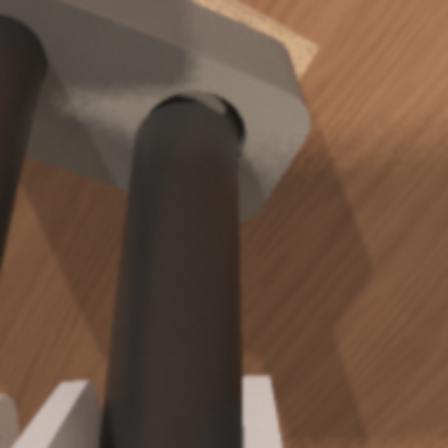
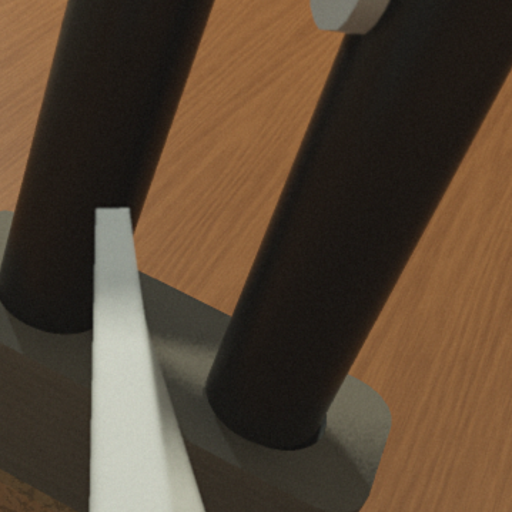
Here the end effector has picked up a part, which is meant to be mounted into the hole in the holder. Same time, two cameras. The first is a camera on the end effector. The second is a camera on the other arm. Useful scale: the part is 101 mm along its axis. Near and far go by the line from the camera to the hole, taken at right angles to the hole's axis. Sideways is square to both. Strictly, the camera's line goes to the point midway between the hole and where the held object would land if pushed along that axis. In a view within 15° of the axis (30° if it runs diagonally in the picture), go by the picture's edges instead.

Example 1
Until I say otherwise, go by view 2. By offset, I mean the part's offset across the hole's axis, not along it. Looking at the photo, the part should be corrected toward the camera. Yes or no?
No

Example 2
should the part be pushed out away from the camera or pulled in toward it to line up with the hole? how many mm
pushed out away from the camera, 1.6 mm

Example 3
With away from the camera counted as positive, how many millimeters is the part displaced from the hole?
-1.6 mm

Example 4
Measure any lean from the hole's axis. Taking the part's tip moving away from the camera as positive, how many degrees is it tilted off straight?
5°

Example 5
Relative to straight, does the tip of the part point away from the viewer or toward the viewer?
away

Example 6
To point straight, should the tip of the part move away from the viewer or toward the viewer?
toward

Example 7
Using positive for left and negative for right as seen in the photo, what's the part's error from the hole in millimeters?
+1.1 mm

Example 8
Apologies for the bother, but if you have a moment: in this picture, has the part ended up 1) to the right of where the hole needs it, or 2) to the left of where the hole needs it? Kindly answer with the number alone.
2
